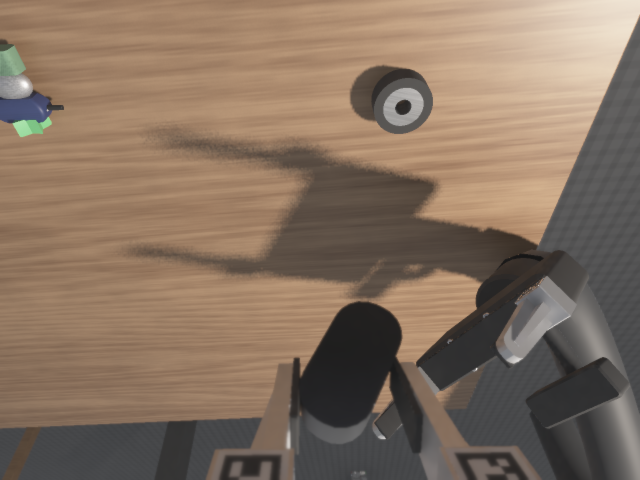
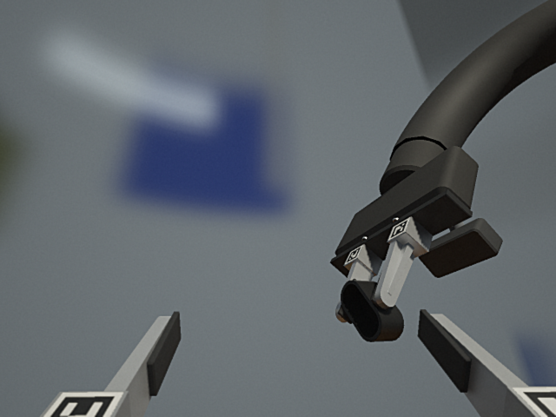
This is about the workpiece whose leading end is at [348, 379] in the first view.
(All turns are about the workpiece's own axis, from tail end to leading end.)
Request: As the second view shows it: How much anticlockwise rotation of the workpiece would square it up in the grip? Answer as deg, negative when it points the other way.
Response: -30
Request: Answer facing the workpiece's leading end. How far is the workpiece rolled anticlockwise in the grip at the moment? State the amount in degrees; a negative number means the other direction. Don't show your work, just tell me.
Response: 30
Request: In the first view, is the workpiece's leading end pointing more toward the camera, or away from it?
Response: Away
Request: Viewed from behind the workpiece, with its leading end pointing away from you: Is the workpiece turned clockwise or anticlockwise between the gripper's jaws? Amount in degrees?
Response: Clockwise, 30°
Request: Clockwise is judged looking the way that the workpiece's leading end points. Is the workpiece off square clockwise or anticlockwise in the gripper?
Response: Clockwise
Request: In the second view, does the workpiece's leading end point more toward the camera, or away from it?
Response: Toward
